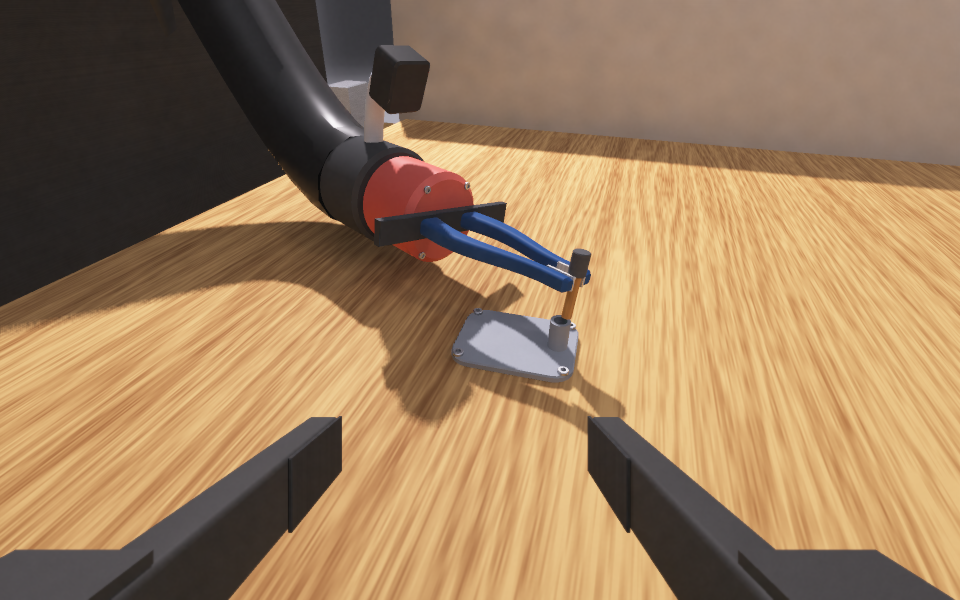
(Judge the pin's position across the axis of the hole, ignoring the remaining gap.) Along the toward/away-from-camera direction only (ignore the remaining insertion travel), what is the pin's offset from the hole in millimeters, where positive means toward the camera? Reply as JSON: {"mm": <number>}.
{"mm": 2.1}

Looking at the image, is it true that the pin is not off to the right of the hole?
No

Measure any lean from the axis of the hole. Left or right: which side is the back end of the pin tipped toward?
Right

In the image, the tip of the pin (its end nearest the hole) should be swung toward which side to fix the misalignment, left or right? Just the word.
right

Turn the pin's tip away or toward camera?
away

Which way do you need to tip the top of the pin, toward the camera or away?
toward
